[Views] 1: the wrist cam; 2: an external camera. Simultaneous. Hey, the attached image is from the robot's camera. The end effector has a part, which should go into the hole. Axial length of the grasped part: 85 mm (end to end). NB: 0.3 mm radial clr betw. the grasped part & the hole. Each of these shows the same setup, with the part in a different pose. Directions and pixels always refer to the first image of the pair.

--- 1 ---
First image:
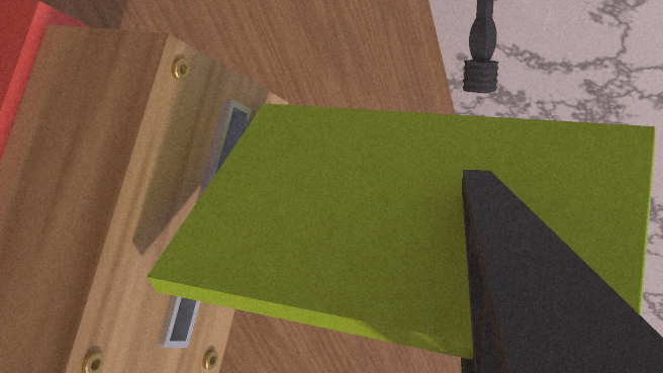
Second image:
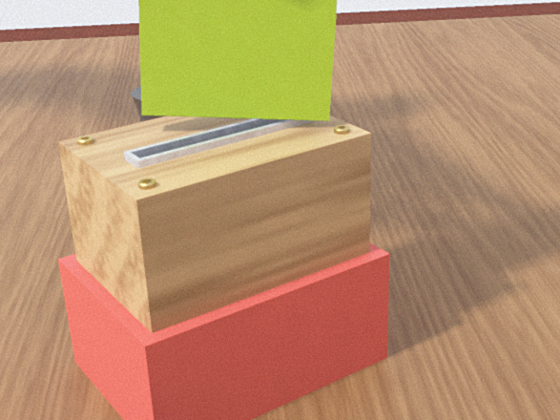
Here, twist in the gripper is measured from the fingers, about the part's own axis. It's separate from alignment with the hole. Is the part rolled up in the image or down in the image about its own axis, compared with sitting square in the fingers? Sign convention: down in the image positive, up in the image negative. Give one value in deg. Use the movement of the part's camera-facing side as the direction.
+23.6
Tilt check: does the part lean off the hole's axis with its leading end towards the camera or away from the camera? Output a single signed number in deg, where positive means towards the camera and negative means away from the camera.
+2.0
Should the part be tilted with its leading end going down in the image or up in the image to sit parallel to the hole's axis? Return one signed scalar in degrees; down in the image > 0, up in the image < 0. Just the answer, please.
-3.8
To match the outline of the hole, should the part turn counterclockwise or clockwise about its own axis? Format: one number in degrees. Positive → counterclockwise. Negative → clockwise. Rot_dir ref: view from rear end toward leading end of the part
+32.8
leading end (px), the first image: [214, 187]
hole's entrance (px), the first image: [210, 221]

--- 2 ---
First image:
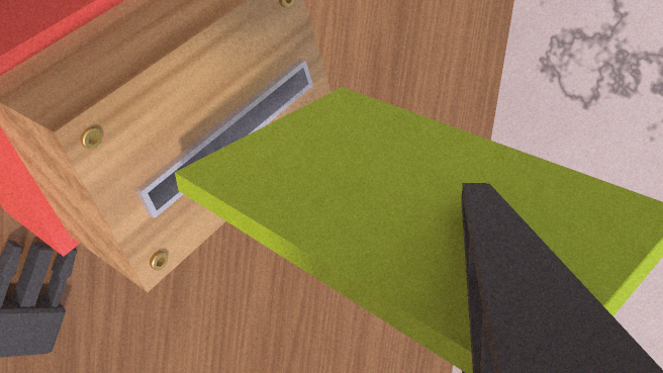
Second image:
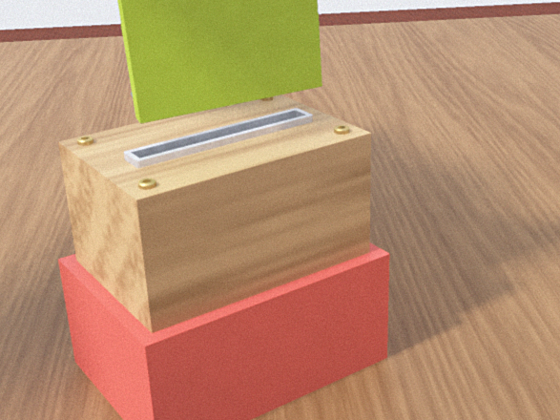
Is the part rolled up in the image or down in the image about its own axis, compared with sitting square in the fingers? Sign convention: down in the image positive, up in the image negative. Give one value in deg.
+8.5
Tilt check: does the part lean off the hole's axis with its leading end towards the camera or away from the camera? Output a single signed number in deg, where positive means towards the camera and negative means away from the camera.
-1.5
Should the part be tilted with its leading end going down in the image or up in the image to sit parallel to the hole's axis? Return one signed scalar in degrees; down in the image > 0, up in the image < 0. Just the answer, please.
+2.4
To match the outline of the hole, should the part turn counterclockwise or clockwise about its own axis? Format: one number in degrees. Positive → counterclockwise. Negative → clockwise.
+12.2
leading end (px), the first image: [266, 134]
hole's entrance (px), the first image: [235, 133]
